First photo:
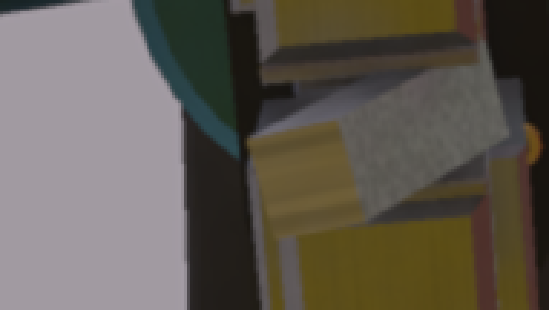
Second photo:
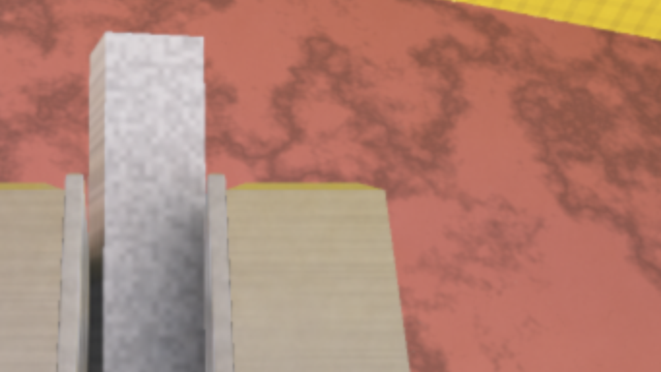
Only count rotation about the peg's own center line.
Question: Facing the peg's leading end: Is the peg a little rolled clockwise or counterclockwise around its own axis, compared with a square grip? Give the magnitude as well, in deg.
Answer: counterclockwise, 11.5 degrees
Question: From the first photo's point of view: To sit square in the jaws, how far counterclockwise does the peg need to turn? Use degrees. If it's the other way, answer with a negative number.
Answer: -11.5
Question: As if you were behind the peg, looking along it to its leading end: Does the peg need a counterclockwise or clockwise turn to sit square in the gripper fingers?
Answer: counterclockwise
